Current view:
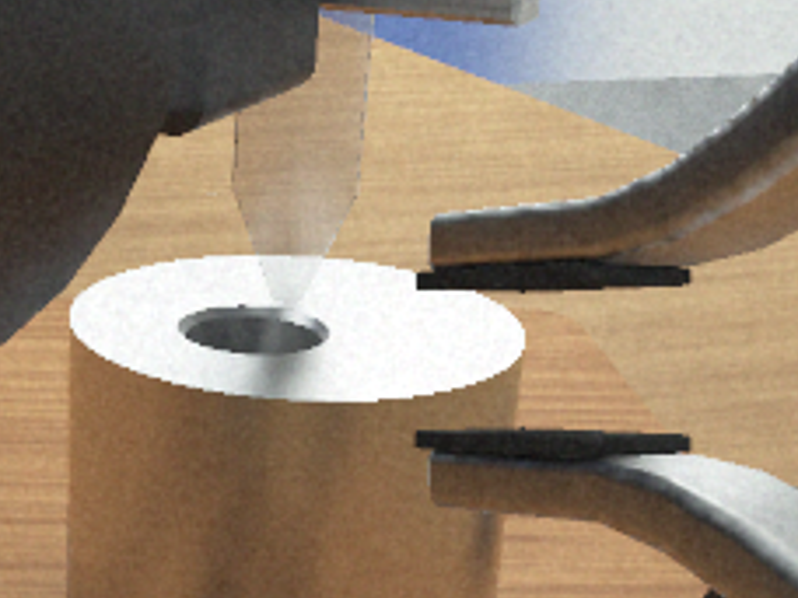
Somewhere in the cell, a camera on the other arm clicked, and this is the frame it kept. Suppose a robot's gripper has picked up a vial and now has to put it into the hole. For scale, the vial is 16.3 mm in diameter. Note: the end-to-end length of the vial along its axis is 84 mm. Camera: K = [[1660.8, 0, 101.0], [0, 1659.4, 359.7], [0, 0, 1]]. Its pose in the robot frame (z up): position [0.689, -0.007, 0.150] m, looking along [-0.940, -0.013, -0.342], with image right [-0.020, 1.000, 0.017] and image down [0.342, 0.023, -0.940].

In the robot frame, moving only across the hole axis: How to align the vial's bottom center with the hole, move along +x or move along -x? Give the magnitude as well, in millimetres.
11.3 mm +x

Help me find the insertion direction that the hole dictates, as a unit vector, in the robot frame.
[0.00, 0.00, -1.00]

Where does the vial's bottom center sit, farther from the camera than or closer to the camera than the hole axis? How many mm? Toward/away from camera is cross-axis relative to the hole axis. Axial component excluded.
11.7 mm farther

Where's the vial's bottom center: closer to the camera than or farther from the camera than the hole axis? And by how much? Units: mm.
11.7 mm farther

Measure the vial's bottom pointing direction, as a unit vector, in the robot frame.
[0.00, -0.02, -1.00]

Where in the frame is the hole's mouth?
(253, 328)

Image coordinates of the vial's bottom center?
(286, 297)

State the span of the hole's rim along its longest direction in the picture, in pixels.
136

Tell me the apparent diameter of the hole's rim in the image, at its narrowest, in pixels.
43

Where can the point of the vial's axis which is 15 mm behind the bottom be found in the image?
(294, 186)

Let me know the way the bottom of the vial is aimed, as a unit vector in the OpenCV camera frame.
[-0.03, 0.94, 0.34]

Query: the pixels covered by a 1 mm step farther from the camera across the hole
2.6

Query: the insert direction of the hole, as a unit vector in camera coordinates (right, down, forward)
[-0.02, 0.94, 0.34]

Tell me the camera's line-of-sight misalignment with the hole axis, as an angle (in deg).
71

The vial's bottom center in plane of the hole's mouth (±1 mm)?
yes

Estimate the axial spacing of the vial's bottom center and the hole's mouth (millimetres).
0.7

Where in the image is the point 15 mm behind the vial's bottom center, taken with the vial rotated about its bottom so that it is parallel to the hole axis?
(292, 186)

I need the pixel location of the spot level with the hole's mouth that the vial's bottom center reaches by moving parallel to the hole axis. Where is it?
(286, 302)

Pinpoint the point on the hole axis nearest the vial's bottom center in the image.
(254, 323)
